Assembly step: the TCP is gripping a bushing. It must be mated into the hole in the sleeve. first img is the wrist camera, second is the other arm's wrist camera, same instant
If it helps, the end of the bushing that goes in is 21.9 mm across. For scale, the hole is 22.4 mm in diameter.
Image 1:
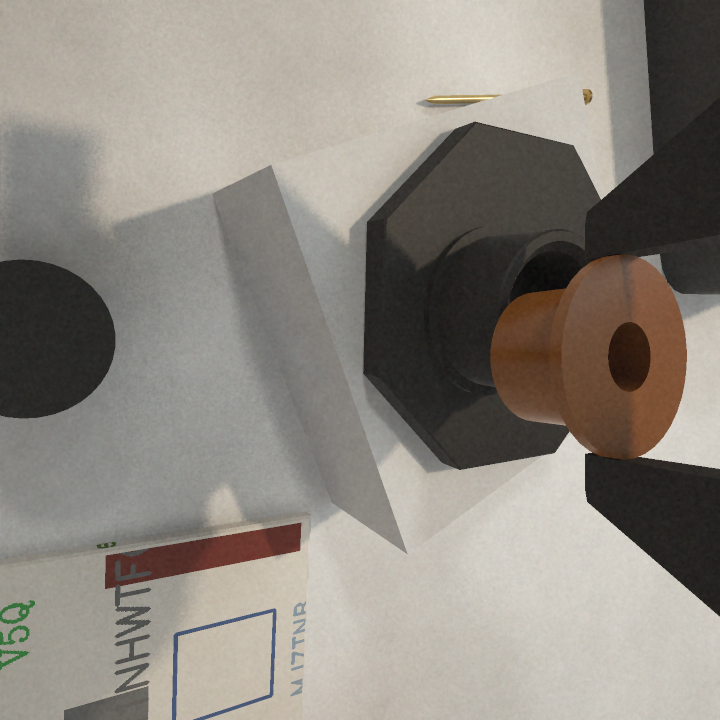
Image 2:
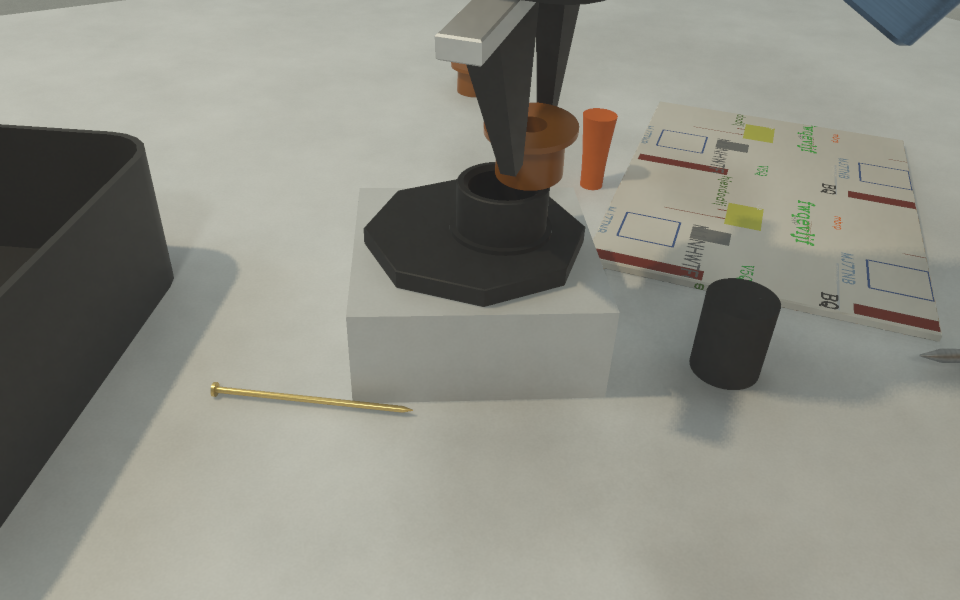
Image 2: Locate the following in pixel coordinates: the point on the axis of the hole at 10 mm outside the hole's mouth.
(505, 152)
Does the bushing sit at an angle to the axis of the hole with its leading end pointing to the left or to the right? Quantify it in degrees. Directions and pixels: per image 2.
2° right
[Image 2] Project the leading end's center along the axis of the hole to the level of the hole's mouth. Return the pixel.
(528, 175)
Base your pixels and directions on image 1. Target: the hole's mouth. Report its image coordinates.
(559, 314)
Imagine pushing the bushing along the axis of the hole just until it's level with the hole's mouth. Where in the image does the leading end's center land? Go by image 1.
(532, 356)
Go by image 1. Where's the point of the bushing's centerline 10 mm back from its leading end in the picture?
(588, 356)
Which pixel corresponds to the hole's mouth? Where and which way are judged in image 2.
(503, 181)
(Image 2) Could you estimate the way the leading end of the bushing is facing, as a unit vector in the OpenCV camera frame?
[0.00, 0.76, 0.65]
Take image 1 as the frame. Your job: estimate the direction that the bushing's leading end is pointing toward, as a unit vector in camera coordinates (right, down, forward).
[-0.52, 0.00, 0.85]
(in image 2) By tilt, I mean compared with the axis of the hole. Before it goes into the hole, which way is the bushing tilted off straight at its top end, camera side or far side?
Camera side
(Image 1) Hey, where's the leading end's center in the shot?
(537, 356)
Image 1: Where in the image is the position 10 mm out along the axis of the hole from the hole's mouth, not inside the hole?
(610, 317)
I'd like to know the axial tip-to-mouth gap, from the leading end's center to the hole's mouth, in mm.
1.3
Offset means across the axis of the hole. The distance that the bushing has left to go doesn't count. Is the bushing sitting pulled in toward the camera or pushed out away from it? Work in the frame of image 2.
Pushed out away from the camera, 5.4 mm.
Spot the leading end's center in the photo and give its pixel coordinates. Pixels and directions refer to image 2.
(529, 172)
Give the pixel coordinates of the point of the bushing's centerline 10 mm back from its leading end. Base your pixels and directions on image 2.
(530, 144)
